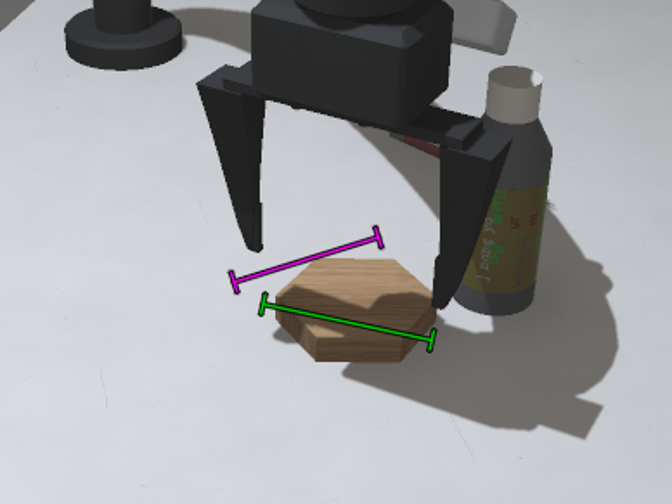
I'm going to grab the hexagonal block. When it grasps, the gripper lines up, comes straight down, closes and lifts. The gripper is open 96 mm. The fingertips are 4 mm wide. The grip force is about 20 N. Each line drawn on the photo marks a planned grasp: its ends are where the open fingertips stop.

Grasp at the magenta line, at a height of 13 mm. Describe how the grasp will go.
The fingers miss it, and close on air.
